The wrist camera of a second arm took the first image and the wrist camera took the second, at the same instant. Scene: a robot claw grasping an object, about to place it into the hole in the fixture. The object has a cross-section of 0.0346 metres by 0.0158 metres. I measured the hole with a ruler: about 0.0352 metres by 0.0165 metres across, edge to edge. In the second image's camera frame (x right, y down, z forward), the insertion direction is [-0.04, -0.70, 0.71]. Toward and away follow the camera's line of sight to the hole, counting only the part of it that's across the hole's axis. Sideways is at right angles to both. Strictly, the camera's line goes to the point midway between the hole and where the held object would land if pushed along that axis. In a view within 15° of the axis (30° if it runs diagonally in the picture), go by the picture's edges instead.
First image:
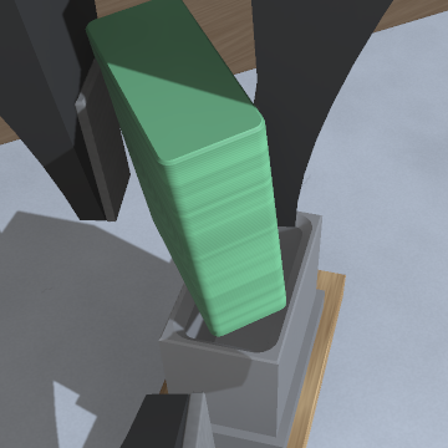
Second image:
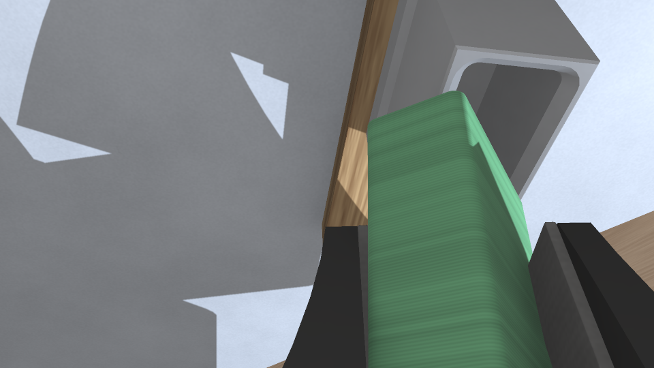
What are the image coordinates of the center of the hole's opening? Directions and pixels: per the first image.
(247, 271)

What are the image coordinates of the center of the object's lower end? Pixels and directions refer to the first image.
(216, 258)

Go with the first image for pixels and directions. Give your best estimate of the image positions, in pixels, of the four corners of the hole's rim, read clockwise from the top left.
(231, 208), (305, 221), (265, 346), (180, 329)

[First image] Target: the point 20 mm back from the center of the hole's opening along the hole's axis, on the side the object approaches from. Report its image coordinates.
(245, 194)

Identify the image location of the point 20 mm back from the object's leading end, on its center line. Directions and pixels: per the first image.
(199, 190)

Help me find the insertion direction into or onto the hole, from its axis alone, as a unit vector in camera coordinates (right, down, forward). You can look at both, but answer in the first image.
[-0.04, 0.62, 0.78]

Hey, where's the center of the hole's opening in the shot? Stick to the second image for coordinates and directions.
(482, 158)

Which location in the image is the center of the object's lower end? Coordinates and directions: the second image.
(450, 167)

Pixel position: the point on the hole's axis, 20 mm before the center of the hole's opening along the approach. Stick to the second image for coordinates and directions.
(514, 247)

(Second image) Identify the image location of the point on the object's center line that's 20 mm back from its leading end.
(463, 271)

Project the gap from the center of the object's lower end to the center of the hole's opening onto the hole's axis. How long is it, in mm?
2.5 mm

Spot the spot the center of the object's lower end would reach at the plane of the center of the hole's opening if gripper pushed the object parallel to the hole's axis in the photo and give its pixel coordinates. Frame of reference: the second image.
(447, 157)

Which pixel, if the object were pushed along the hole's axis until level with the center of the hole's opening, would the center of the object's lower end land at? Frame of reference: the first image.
(217, 267)

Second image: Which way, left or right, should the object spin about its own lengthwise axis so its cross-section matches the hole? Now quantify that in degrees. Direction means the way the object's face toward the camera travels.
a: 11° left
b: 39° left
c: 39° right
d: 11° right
c

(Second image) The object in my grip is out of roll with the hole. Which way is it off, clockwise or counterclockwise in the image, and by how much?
Counterclockwise, by 39°.

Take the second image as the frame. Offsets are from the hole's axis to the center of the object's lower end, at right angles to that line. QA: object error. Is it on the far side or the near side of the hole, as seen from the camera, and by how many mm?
Near side, 2.8 mm

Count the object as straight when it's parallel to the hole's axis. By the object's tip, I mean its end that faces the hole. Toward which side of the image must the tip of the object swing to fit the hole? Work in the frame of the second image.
Left

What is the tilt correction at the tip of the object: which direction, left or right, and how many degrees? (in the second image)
Left, 7°

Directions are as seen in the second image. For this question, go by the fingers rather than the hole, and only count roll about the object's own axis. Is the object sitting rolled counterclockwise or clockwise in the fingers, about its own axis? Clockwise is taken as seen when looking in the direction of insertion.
counterclockwise

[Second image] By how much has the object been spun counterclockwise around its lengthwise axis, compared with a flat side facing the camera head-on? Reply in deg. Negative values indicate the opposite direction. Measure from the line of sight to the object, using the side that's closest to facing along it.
16

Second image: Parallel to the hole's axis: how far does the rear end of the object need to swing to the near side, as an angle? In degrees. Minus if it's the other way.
6
